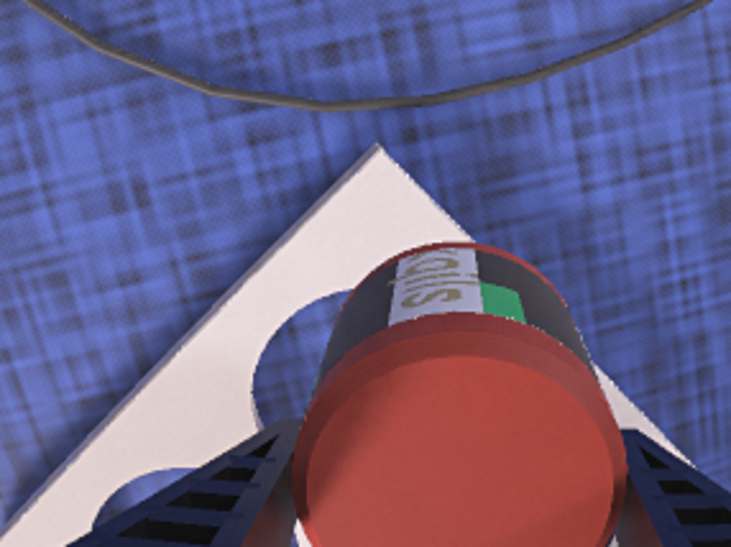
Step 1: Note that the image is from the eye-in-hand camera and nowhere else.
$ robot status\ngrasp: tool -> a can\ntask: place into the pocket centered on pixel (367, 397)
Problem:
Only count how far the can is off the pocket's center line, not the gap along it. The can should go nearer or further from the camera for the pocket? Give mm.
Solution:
Further, 17 mm.

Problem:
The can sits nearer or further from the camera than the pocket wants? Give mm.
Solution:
Nearer, 17 mm.

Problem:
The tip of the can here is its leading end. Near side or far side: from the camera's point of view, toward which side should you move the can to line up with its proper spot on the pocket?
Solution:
Far side

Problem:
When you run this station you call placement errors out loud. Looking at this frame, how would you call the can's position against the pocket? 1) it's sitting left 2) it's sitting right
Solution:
2

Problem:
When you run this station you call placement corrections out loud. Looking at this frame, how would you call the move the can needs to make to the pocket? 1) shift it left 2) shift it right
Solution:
1

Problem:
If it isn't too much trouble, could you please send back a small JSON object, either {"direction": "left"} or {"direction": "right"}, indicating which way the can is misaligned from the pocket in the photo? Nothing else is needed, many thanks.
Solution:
{"direction": "right"}

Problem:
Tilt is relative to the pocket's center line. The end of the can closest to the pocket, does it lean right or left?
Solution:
It leans right.

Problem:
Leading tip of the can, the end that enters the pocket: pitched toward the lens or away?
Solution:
Away

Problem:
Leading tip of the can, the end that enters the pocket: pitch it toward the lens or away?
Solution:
Toward the lens

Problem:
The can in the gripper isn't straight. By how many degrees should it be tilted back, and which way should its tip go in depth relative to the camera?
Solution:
3°, tip toward the camera
